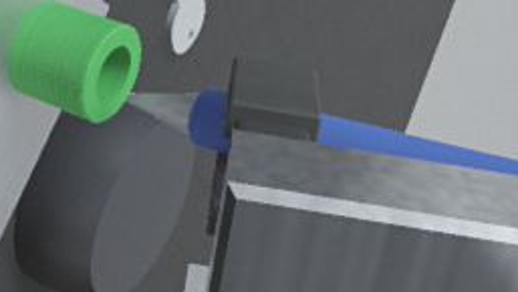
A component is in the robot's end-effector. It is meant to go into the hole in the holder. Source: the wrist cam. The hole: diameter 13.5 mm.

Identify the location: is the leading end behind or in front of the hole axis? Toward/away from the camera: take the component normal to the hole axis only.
in front

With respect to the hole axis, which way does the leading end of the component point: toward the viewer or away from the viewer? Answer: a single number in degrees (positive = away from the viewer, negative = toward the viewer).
3

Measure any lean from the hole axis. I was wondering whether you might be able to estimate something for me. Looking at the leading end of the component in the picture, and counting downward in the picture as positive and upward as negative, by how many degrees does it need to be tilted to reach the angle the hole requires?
-6°

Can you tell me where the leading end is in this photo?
(126, 97)

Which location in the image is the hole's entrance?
(113, 74)

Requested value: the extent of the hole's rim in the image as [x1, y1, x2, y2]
[96, 45, 130, 103]

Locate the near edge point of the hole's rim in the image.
(100, 69)

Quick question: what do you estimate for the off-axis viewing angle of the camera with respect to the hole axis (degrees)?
63°

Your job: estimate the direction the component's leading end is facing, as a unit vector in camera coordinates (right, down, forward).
[-0.90, -0.16, 0.40]

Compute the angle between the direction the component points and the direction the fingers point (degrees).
67°

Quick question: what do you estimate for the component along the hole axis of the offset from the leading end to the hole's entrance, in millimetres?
6 mm

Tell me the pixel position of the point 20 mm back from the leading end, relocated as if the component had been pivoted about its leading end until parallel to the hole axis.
(208, 128)

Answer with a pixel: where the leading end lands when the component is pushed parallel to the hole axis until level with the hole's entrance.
(104, 88)
